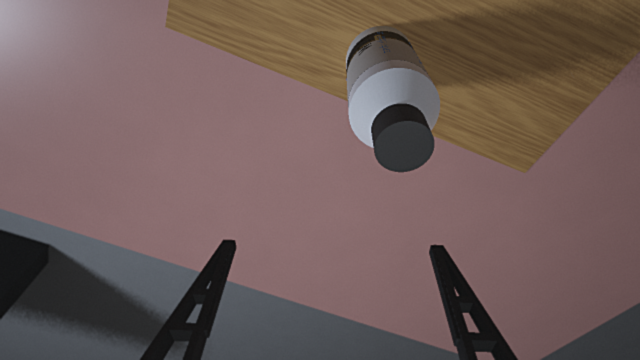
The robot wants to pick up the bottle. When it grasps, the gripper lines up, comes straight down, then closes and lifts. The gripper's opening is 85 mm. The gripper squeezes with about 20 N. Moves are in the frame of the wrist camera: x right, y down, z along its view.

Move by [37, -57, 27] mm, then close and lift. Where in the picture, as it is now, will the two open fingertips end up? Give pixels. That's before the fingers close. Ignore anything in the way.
[318, 125] and [484, 127]

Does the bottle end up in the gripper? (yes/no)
yes
